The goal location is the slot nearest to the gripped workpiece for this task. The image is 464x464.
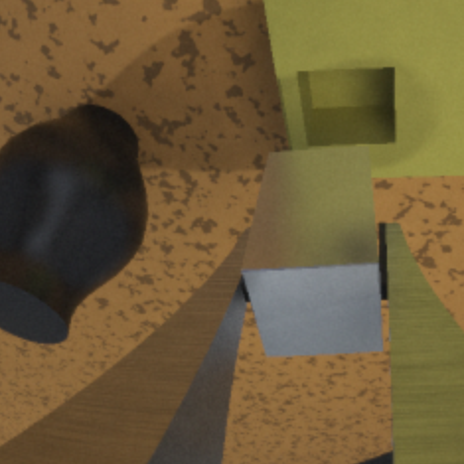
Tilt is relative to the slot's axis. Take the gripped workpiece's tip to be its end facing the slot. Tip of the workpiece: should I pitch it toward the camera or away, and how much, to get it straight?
Toward, 12°
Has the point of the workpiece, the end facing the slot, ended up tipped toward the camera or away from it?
Away from it
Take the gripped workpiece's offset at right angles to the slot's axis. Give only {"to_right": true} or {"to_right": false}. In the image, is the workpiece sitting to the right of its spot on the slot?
{"to_right": false}
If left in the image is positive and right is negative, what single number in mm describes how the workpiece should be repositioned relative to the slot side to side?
-5 mm
